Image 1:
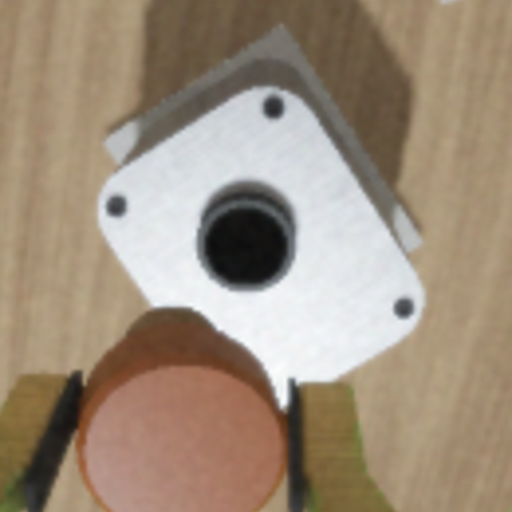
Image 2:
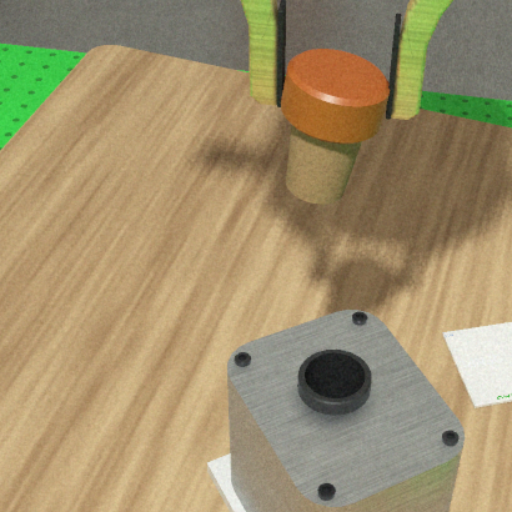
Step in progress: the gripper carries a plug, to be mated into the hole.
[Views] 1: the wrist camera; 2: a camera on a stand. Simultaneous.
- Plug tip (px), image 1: (173, 352)
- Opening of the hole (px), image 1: (246, 246)
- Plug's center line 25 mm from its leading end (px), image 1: (182, 440)
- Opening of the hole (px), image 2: (335, 375)
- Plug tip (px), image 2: (315, 186)
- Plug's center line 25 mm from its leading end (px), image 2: (337, 88)
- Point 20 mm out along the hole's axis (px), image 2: (339, 320)
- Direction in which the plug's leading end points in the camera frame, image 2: [-0.26, 0.73, 0.63]
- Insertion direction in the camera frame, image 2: [-0.12, 0.71, 0.69]
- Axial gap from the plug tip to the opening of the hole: 57.1 mm
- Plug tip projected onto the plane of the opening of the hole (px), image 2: (307, 360)
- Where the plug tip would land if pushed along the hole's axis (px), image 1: (204, 224)

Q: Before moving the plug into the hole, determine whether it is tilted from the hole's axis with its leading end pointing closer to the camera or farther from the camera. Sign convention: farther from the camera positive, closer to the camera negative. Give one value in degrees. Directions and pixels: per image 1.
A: 4

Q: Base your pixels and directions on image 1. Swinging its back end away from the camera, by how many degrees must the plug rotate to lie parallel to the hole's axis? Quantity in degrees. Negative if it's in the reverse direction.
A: 4

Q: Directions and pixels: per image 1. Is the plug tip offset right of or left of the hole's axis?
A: Left

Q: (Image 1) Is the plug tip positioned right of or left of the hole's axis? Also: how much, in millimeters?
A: Left, 8.1 mm

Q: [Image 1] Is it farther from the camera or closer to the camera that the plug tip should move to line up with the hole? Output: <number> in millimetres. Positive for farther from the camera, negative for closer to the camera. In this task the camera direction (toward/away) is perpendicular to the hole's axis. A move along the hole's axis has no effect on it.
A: 2.9
